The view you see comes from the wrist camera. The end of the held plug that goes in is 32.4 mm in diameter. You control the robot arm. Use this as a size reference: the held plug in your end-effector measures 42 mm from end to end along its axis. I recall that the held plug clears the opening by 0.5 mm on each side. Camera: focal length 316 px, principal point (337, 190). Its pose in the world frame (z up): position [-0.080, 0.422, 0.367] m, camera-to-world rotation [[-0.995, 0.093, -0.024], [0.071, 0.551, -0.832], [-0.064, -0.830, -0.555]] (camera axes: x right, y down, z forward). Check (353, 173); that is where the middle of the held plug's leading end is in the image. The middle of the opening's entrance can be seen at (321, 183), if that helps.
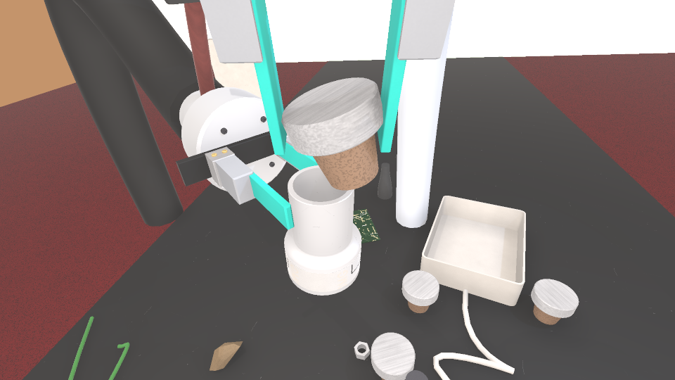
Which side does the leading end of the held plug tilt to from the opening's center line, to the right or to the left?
right
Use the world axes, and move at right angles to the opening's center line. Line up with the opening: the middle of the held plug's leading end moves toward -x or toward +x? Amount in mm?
17 mm +x
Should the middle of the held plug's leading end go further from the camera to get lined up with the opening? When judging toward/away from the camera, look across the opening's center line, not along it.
yes
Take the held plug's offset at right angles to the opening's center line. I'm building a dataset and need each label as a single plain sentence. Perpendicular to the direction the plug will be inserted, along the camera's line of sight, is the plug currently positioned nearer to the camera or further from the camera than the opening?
It is positioned nearer to the camera.
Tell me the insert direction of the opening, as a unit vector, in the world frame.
[0.06, -0.08, -0.99]
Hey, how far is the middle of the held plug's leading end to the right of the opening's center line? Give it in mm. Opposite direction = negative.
+18
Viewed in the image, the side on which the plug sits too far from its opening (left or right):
Right
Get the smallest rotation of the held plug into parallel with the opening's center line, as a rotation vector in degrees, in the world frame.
[-2, -18, 1]
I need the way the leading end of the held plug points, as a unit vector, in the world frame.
[-0.25, -0.05, -0.97]
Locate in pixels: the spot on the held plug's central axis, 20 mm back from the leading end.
(342, 141)
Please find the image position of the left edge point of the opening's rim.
(292, 183)
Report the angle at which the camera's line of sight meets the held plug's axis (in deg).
56
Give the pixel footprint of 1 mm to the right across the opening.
1.7
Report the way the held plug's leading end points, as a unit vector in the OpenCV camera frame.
[0.31, 0.75, 0.58]
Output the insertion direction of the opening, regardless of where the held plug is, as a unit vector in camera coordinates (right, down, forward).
[-0.01, 0.79, 0.62]
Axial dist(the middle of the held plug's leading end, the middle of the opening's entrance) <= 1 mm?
no
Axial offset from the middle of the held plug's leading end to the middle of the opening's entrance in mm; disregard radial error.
17 mm
